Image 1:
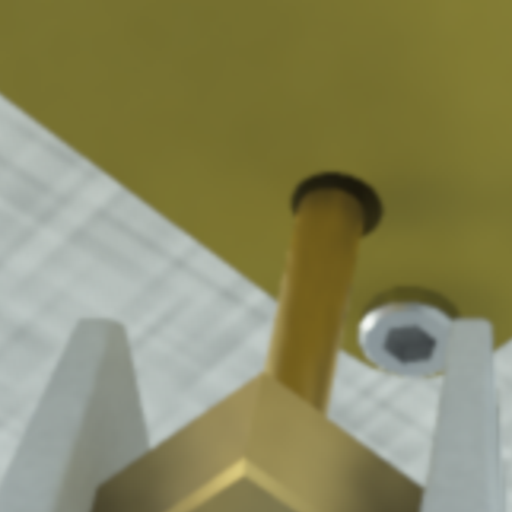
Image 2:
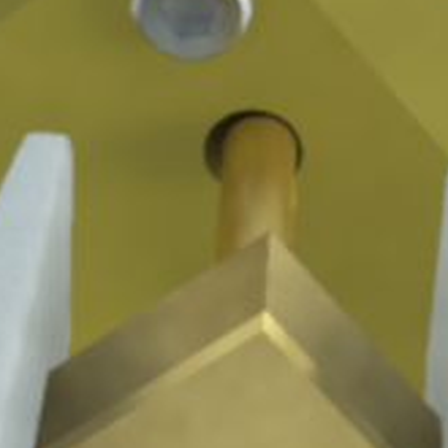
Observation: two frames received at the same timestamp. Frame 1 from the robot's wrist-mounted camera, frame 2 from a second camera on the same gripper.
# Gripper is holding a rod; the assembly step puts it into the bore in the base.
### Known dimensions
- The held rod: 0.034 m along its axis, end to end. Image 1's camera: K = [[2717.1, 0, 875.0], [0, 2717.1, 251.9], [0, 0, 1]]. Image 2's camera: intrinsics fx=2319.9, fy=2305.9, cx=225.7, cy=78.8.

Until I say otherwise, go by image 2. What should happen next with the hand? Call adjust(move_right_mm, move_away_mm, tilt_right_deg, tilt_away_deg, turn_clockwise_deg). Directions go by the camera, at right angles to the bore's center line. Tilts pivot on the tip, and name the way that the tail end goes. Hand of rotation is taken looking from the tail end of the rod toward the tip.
adjust(-0.4, 0.5, 0, 0, 0)
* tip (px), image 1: [331, 214]
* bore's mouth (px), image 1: [336, 207]
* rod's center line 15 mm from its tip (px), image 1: [299, 372]
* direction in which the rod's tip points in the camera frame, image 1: [-0.02, -0.66, 0.75]
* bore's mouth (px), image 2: [253, 152]
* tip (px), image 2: [260, 147]
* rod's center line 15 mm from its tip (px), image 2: [251, 286]
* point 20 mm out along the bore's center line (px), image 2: [239, 343]
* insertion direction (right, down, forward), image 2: [0.05, -0.48, 0.88]
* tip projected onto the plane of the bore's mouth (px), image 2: [260, 146]
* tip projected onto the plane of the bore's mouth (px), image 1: [331, 212]
